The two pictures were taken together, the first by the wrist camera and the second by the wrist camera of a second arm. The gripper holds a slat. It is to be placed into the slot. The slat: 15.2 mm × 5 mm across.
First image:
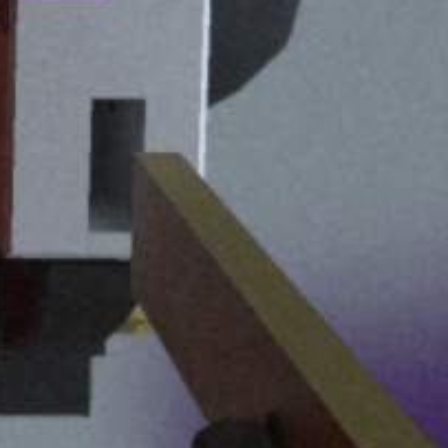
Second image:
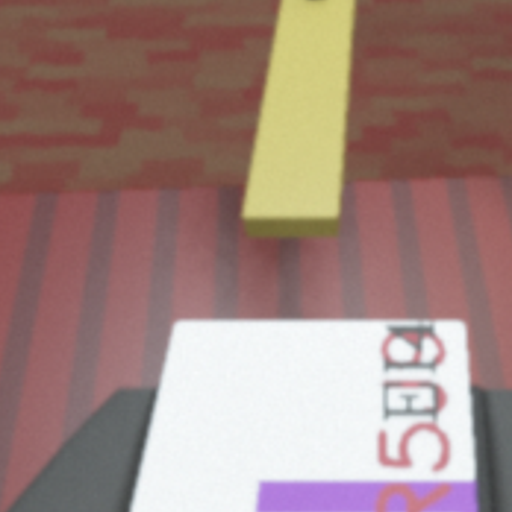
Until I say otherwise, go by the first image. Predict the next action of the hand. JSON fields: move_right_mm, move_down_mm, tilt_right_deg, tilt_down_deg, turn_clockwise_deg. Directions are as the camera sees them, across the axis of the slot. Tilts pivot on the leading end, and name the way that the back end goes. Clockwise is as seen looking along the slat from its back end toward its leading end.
{"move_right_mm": 0.0, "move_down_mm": 0.0, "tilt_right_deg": 0, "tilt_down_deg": 0, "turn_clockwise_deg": 0}
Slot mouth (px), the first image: [116, 165]
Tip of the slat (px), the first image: [154, 220]
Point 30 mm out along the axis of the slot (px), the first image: [166, 236]
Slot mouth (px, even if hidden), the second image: [274, 363]
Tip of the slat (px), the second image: [291, 227]
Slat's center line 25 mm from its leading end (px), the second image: [304, 119]
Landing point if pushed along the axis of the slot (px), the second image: [274, 363]
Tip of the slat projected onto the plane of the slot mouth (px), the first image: [116, 165]
